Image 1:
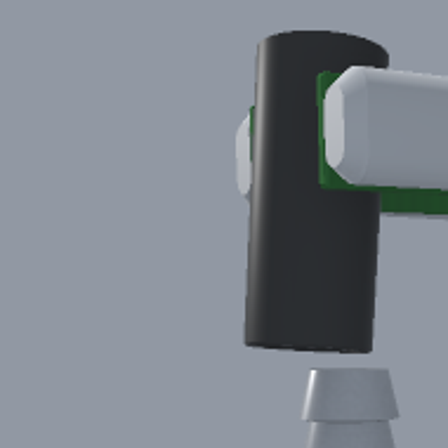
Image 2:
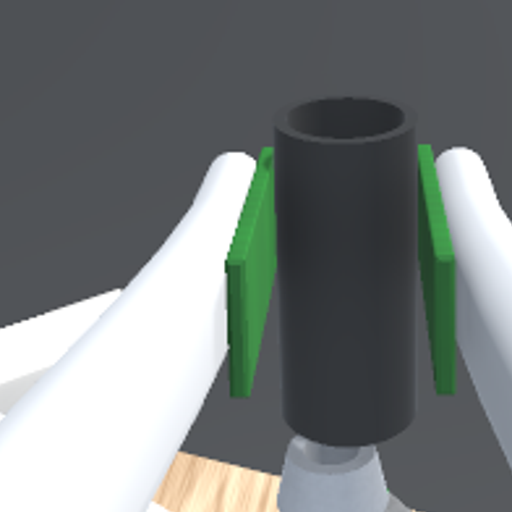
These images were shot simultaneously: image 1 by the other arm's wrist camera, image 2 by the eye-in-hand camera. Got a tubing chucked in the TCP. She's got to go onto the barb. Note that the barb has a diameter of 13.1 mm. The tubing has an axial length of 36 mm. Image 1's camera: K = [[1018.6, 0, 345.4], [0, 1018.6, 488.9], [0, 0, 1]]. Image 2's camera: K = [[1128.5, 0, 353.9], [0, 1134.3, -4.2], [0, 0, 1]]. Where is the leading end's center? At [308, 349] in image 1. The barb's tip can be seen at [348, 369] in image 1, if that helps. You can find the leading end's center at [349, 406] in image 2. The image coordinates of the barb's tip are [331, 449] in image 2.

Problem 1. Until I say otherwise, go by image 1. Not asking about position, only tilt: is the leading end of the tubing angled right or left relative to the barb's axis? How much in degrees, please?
Left, 4 degrees
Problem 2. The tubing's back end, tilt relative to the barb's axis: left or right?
Right
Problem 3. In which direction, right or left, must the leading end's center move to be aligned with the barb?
Right
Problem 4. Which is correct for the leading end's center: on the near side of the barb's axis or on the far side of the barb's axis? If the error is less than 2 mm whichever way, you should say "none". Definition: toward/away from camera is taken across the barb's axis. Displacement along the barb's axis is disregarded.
none
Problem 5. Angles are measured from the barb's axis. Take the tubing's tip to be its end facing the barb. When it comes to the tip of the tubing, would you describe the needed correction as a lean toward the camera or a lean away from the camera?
Away
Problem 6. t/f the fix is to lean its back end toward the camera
true
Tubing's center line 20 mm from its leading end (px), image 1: [316, 188]
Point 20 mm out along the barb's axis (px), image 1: [347, 209]
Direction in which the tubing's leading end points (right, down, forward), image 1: [-0.05, 0.99, 0.10]
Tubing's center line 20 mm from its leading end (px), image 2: [347, 252]
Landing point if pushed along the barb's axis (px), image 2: [349, 426]
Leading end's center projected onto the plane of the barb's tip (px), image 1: [308, 369]
